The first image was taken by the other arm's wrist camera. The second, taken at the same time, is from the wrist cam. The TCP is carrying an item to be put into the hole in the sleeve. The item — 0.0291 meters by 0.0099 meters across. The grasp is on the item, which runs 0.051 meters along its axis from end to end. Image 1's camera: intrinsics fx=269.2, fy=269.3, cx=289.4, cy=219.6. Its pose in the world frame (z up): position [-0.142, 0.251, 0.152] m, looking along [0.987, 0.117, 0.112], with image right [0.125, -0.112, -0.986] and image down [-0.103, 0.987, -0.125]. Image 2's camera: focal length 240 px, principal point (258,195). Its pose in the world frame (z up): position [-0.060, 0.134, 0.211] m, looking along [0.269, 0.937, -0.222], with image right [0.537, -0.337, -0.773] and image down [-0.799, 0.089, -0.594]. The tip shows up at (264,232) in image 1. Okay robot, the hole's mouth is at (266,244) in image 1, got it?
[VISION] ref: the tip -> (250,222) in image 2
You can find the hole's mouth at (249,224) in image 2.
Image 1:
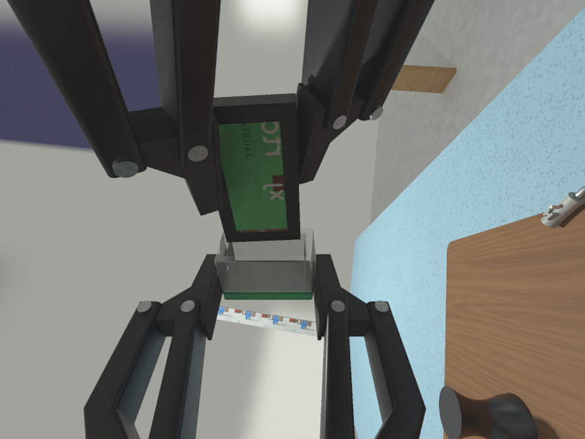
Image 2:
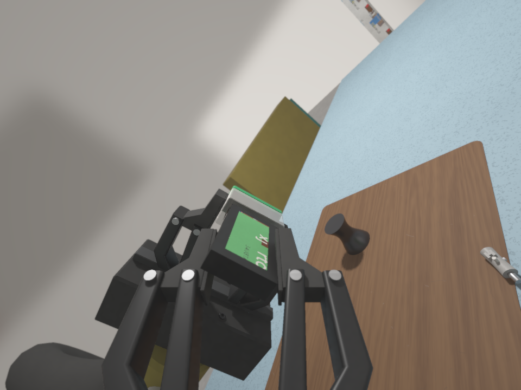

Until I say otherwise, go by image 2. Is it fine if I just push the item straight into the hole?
Not yet. Swing the item's rear end 3° right, pivoting on its tip. Move the item 3.5 mm to the far side. Then slide it straight in.
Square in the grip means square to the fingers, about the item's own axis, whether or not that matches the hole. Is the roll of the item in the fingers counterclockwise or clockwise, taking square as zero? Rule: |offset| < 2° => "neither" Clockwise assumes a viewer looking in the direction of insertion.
Clockwise
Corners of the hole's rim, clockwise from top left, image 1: (230,234), (304,234), (306,254), (225,254)
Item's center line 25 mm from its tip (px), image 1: (256,178)
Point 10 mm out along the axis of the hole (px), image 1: (265,224)
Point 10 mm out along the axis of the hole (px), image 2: (249,232)
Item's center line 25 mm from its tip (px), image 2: (246,243)
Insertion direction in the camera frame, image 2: [0.02, -0.33, 0.94]
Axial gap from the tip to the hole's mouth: 3.0 mm
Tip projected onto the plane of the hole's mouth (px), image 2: (251,219)
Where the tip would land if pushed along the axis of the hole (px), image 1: (264,238)
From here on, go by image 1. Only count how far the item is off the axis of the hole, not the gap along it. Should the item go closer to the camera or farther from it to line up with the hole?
Closer
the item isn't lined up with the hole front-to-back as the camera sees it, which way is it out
back, away from the camera
